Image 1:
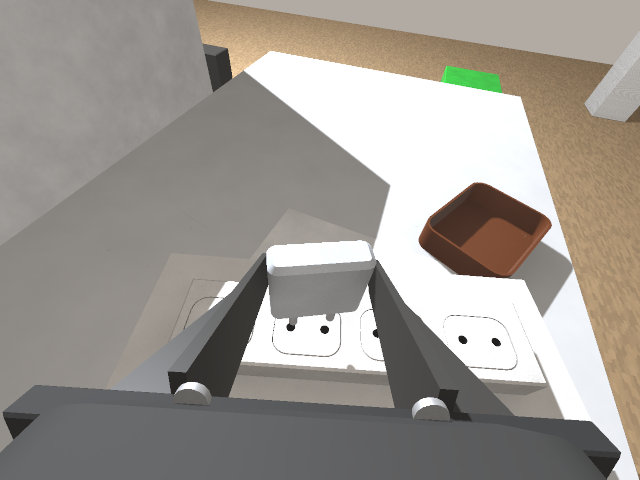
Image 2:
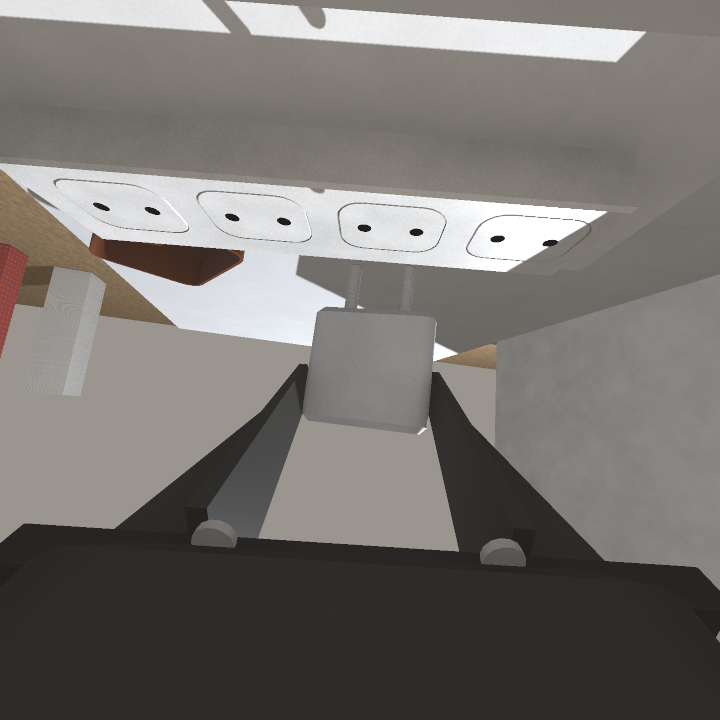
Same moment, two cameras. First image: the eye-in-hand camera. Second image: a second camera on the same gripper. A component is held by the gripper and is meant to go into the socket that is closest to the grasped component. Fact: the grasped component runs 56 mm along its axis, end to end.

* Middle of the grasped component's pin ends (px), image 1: (311, 319)
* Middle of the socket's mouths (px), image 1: (307, 328)
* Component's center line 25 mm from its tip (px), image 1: (315, 295)
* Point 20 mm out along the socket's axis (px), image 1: (308, 311)
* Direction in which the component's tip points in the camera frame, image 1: [-0.09, 0.63, 0.77]
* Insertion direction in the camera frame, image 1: [-0.06, 0.63, 0.77]
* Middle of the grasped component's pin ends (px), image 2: (382, 266)
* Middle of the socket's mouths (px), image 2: (390, 230)
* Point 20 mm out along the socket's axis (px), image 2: (386, 282)
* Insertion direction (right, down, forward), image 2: [0.09, -0.98, 0.18]
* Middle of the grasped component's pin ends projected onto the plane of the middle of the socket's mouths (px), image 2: (385, 227)
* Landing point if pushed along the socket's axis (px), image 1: (310, 331)
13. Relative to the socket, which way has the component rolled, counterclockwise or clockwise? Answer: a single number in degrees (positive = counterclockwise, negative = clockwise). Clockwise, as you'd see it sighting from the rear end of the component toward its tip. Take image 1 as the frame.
11.5
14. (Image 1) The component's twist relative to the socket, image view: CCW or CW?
CCW
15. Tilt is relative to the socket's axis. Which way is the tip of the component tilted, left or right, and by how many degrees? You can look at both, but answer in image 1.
Left, 1.9 degrees
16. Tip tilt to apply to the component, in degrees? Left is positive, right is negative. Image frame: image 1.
-1.9°
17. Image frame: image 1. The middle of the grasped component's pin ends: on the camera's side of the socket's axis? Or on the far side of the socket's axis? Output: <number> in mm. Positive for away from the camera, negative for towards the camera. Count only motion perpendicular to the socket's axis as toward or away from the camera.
-2
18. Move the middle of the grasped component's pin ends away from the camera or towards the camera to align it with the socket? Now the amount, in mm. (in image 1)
2 mm away
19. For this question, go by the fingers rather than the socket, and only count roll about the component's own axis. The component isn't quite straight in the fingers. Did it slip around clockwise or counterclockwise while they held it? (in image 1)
It slipped around counterclockwise, 11.5 degrees.
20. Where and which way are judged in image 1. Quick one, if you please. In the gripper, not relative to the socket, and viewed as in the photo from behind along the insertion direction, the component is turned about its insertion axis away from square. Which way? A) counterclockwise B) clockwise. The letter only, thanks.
A
